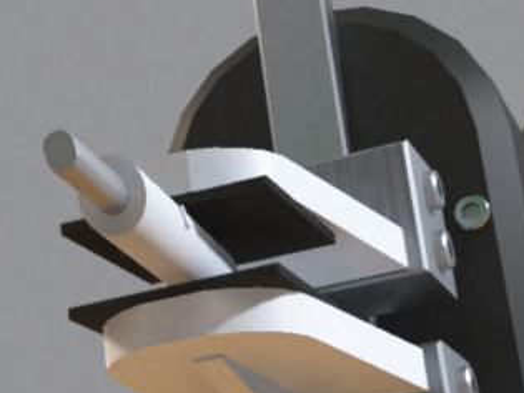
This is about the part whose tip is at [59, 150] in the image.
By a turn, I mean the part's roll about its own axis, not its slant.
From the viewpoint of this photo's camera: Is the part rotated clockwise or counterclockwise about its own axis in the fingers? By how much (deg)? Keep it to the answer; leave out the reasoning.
13° counterclockwise
